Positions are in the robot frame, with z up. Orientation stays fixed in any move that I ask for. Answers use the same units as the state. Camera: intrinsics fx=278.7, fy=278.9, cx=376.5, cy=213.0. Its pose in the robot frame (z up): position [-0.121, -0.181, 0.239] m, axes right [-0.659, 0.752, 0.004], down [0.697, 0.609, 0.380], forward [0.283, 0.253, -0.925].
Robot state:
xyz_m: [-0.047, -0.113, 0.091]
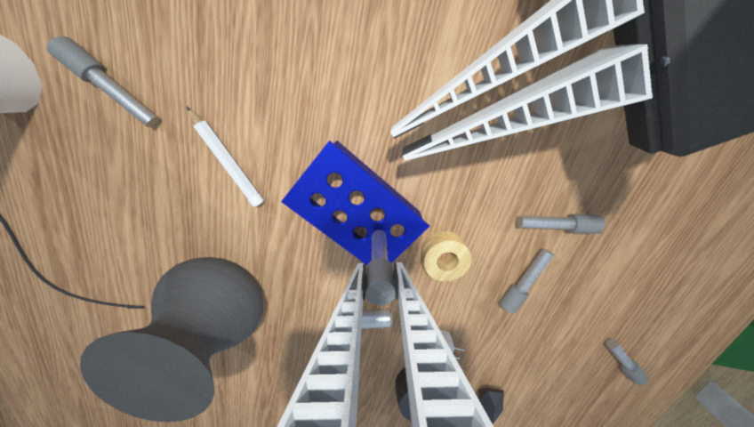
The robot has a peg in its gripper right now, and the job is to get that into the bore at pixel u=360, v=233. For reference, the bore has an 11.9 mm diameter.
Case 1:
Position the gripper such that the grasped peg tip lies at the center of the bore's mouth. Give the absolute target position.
[-0.036, -0.124, 0.085]
